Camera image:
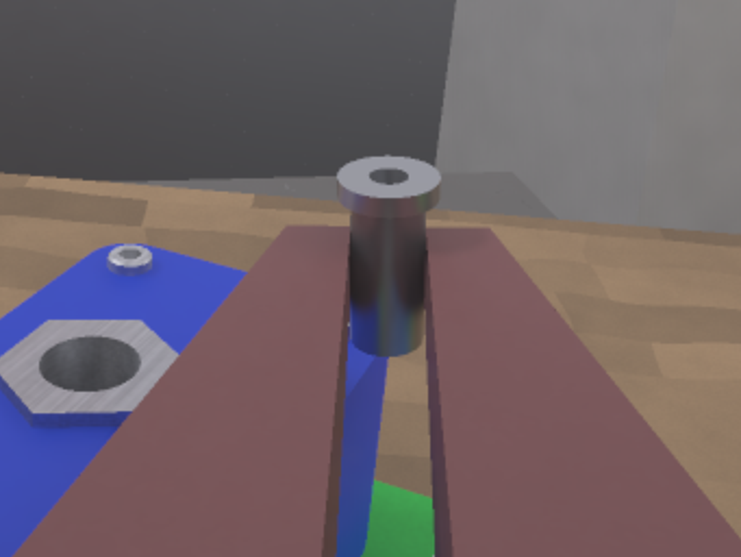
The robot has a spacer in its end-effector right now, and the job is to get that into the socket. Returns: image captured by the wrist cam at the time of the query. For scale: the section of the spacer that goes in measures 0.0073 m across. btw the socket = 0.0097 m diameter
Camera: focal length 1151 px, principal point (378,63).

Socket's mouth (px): (90,363)
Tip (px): (386,336)
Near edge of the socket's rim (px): (81,391)
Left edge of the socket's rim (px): (39,360)
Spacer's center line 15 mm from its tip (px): (388,199)
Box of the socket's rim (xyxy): [38, 336, 140, 391]
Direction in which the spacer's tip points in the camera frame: [-0.01, 0.95, 0.31]
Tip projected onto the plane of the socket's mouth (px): (382,373)

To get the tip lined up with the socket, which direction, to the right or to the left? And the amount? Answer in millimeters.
Left, 28.8 mm

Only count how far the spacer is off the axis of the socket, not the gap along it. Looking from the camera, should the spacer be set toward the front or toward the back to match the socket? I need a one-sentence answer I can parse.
It should be set toward the front.

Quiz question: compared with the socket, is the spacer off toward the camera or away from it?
Away from it
